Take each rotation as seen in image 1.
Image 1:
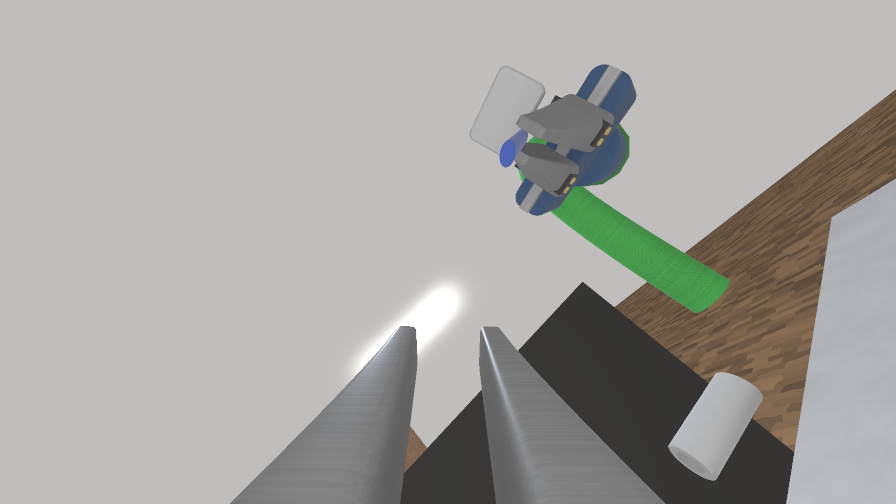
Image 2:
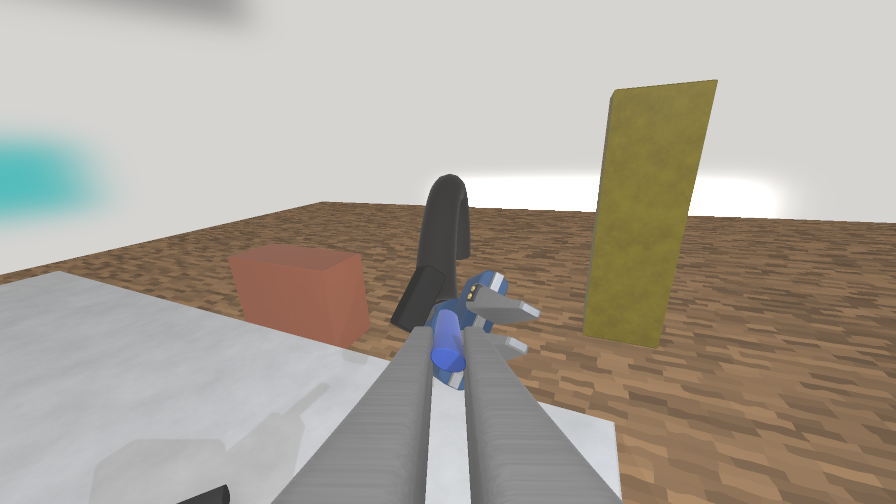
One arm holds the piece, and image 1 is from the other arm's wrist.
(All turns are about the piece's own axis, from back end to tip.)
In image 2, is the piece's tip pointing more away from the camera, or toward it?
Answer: Away
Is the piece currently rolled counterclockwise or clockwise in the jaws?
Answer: Counterclockwise
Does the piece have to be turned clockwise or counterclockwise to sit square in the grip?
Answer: Clockwise
